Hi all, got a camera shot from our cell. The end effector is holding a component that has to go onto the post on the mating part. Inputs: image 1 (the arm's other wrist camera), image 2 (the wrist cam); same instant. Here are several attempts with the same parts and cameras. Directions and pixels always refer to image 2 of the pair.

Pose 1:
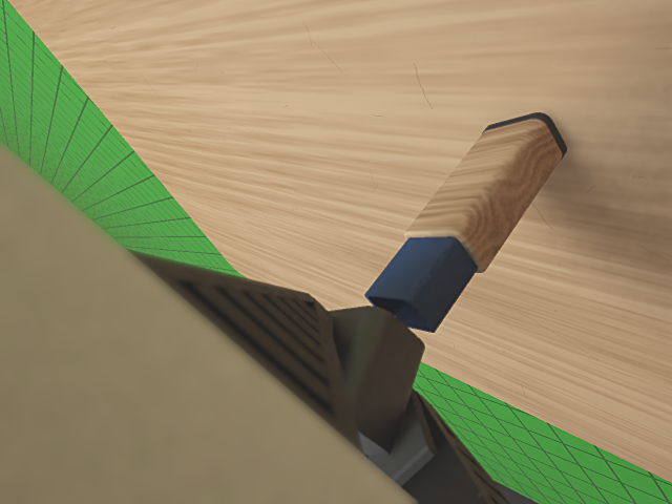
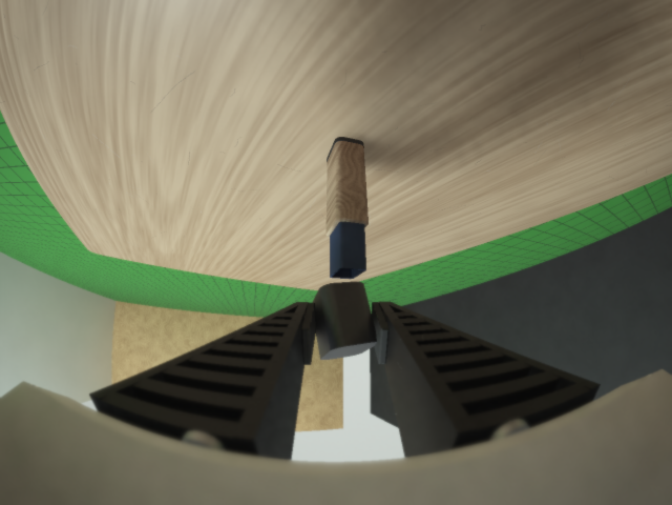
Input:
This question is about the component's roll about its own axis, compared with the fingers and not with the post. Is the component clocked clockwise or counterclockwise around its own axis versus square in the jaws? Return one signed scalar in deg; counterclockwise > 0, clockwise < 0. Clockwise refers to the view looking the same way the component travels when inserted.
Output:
-15.1
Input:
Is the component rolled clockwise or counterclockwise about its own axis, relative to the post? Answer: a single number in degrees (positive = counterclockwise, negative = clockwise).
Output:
-0.2
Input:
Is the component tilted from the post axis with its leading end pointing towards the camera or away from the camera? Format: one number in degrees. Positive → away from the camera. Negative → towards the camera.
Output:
+11.6
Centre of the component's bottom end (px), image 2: (336, 295)
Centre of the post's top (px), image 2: (347, 273)

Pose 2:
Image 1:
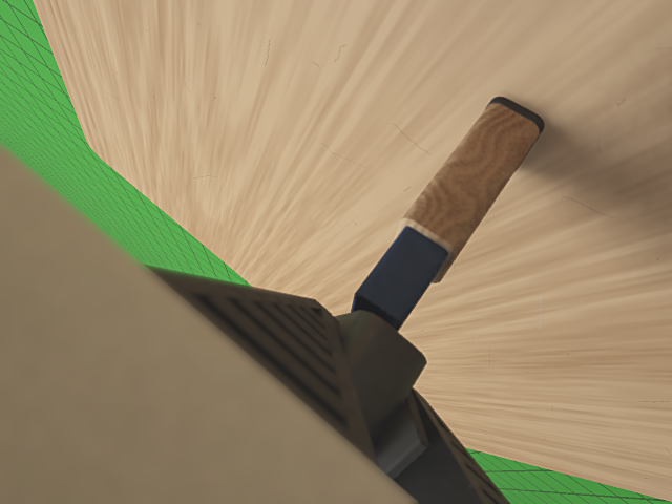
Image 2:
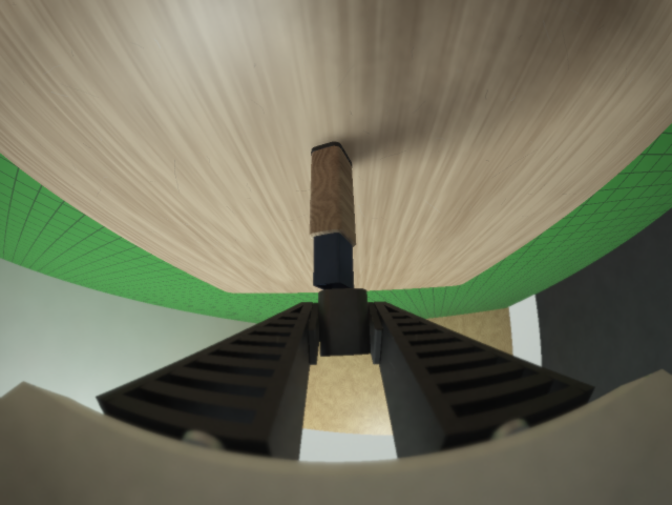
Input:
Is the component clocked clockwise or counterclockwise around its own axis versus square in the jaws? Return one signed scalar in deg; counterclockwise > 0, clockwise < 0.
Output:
0.0
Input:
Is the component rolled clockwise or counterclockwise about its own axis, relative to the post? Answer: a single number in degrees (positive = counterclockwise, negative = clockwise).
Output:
-21.8
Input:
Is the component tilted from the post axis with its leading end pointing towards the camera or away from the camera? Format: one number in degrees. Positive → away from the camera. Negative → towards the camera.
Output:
+0.8
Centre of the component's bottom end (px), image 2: (342, 295)
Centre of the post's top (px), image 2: (334, 288)

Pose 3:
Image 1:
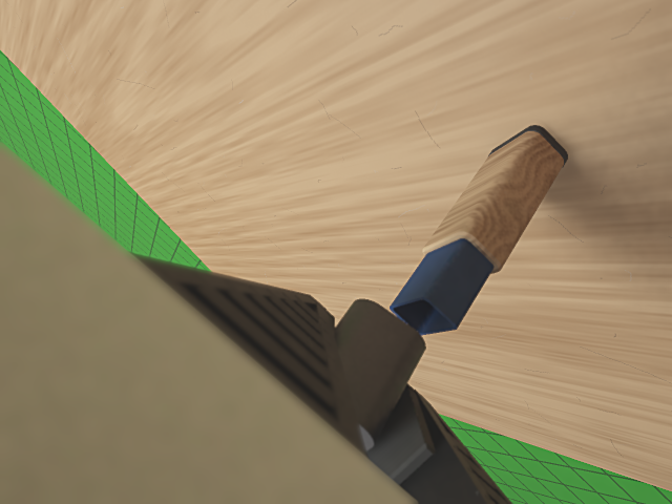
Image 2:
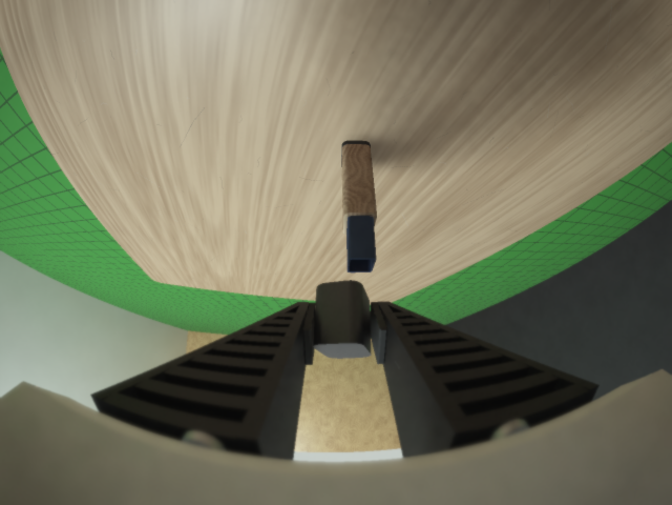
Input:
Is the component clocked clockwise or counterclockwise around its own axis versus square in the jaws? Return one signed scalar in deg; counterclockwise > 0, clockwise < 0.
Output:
+15.8
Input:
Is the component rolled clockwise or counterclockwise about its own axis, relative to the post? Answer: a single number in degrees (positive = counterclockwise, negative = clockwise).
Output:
+16.0
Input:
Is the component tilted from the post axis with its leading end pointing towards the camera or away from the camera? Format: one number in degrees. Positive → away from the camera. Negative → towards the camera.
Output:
+10.5
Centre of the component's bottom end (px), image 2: (344, 294)
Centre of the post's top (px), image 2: (361, 265)

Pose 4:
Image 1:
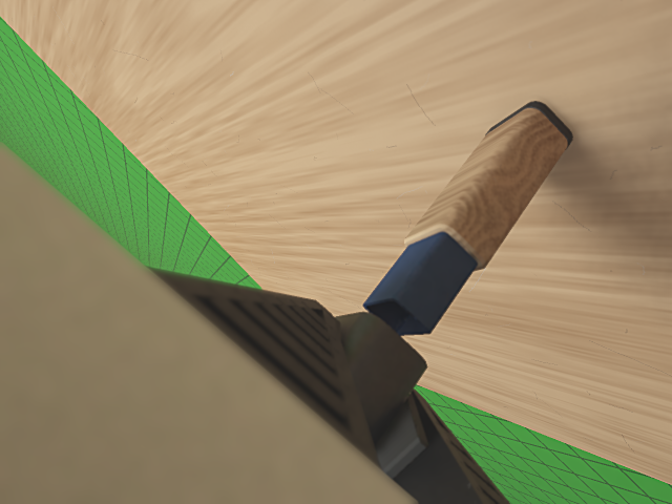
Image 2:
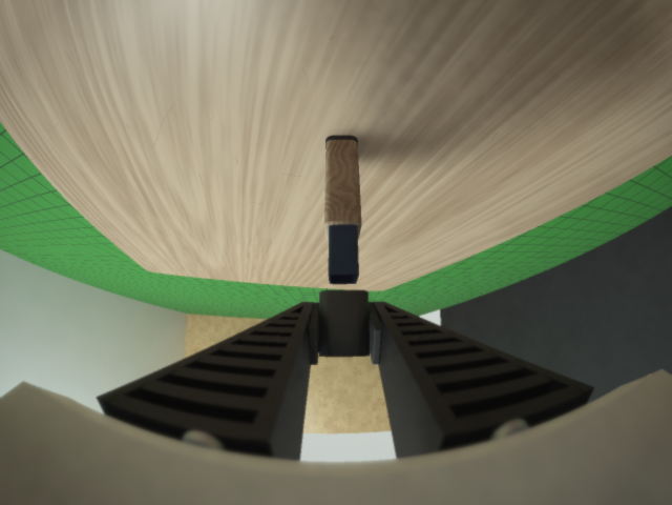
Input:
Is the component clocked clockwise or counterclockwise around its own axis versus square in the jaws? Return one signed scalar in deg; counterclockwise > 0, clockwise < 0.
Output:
0.0
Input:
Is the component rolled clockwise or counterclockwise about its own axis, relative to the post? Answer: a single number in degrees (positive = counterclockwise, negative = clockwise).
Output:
0.0
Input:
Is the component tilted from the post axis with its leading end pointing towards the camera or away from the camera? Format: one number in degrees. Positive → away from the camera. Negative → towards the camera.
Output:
0.0
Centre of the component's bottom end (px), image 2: (343, 295)
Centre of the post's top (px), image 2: (343, 279)
